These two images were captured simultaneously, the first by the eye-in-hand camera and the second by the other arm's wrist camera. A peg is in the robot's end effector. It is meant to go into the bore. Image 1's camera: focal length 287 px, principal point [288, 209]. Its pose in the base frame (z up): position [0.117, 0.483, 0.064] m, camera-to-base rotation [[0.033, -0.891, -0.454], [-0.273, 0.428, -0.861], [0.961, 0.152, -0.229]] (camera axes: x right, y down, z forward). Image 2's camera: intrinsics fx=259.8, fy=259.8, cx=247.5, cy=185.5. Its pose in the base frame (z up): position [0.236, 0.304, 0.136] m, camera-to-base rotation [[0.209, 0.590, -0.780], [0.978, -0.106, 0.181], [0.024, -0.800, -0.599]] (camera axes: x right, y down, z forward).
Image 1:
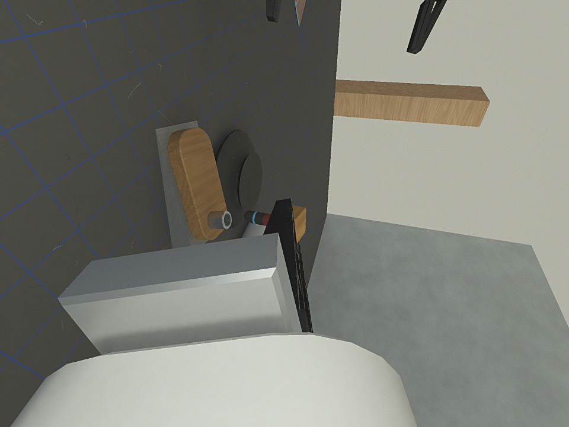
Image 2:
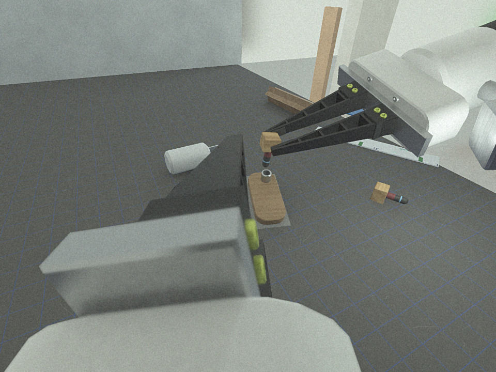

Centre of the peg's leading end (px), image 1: [244, 215]
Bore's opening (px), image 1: [227, 219]
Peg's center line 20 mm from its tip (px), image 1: [280, 222]
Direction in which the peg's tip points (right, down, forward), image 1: [-0.93, -0.16, 0.34]
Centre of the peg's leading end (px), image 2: [265, 166]
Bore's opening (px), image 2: [266, 172]
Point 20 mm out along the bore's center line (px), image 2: [269, 156]
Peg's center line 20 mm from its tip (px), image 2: [269, 147]
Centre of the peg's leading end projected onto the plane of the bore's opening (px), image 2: [264, 173]
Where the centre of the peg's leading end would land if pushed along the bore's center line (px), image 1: [229, 215]
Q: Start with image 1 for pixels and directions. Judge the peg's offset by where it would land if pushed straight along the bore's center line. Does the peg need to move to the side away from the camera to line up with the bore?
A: No
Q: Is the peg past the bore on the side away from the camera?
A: Yes
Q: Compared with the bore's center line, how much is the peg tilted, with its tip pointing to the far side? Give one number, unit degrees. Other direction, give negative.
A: 2
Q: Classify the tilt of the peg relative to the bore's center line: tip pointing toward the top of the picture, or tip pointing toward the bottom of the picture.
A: Up
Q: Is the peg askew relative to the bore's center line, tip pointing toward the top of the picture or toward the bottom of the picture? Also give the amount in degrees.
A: Up, 11°
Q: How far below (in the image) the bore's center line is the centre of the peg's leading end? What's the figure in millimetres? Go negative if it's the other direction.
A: -2.1
